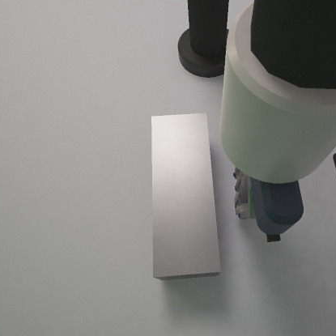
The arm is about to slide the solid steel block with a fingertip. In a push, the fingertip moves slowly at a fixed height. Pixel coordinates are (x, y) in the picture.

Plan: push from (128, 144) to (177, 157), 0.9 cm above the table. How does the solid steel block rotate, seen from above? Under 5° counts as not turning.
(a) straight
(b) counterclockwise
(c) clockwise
c
